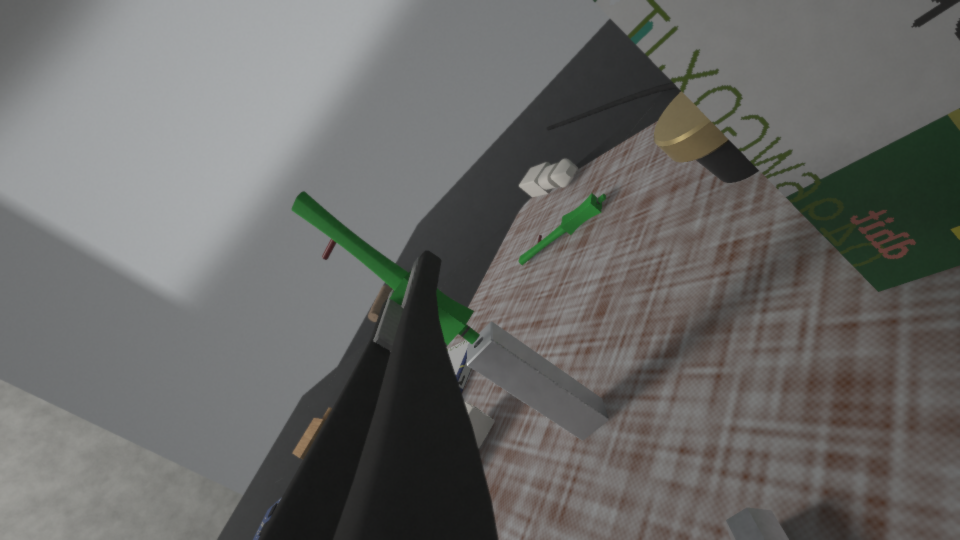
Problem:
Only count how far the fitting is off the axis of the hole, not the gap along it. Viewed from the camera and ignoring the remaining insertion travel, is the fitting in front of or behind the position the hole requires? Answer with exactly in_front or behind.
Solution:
in_front
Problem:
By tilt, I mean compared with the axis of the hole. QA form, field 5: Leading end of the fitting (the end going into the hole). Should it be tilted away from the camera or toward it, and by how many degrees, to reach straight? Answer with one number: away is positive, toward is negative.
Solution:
13°
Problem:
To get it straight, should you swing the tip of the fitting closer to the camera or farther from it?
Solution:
farther
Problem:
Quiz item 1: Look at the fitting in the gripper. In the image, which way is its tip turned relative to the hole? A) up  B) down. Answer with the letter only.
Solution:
B
